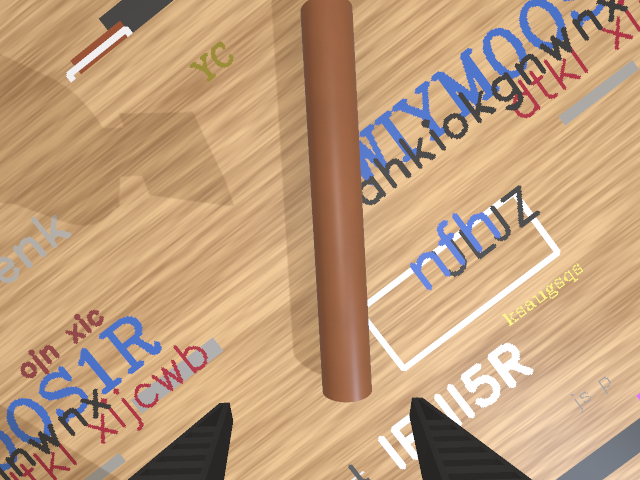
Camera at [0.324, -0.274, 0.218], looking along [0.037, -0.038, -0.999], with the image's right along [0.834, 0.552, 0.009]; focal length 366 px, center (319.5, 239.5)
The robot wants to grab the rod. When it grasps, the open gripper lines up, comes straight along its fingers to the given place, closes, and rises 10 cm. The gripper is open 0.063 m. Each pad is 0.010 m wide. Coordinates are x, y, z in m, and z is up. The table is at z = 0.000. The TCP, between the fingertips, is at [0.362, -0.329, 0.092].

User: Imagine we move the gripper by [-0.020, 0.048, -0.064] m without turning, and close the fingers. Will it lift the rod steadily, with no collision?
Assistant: No
